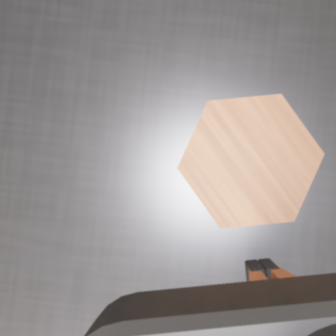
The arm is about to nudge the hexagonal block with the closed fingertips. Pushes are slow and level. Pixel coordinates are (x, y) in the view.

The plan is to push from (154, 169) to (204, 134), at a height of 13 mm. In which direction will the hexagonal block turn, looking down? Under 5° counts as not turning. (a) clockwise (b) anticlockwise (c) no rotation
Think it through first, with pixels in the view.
In the view, it goes mostly right.
The center of mass is at (249, 161).
The push's line passes above the center of mass.
Pushing right, above the center of mass, turns it clockwise.
Answer: a
